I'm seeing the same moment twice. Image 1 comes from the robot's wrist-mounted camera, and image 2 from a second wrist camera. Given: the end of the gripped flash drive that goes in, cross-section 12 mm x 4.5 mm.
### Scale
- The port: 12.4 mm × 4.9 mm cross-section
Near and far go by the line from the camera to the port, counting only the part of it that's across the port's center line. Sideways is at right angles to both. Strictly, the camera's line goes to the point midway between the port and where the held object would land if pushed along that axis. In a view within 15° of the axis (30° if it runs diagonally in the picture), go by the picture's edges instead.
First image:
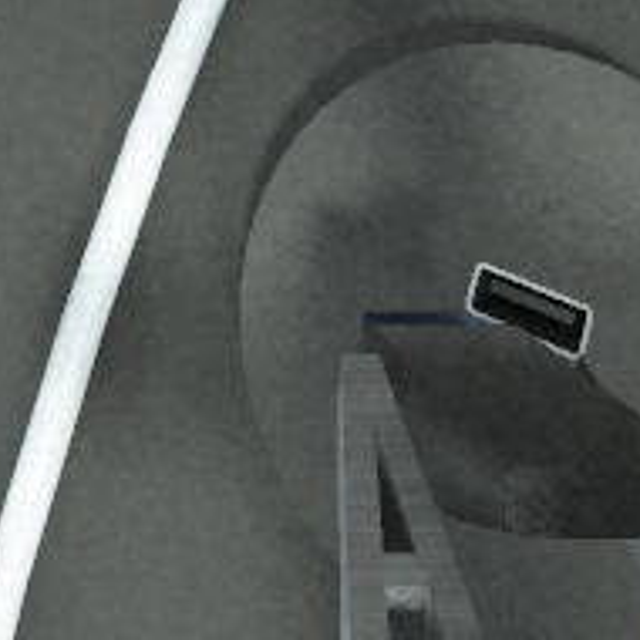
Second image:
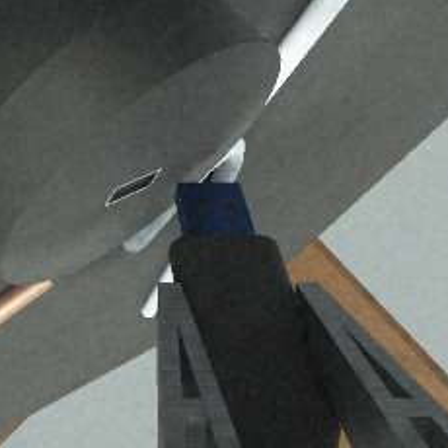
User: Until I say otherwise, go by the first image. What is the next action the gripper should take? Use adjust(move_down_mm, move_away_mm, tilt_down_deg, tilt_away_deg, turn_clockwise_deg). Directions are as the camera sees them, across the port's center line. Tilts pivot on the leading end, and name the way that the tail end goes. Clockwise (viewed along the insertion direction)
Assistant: adjust(-0.9, -10.8, -15, 31, 19)
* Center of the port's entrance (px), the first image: [527, 309]
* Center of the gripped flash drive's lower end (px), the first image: [416, 331]
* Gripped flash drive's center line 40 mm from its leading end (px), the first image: [548, 467]
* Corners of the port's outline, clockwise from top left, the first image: [481, 266], [588, 311], [577, 355], [470, 307]
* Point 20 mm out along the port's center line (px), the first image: [477, 315]
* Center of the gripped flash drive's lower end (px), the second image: [206, 188]
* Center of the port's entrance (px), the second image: [133, 187]
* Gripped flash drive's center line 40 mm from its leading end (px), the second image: [270, 432]
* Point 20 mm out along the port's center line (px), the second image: [205, 277]
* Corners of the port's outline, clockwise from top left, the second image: [116, 189], [159, 170], [149, 185], [106, 204]
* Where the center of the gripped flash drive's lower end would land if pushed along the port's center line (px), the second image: [176, 154]
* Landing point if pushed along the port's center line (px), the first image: [439, 328]
